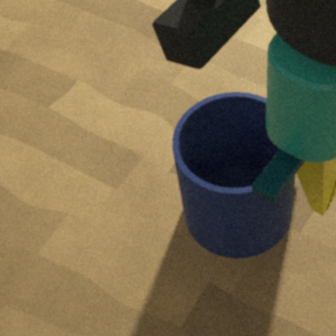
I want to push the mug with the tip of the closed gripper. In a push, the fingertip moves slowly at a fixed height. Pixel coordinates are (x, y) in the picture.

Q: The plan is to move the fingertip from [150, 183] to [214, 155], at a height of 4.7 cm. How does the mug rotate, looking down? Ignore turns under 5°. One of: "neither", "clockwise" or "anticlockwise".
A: clockwise

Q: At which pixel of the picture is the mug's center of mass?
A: [243, 176]

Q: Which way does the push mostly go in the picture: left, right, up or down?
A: right
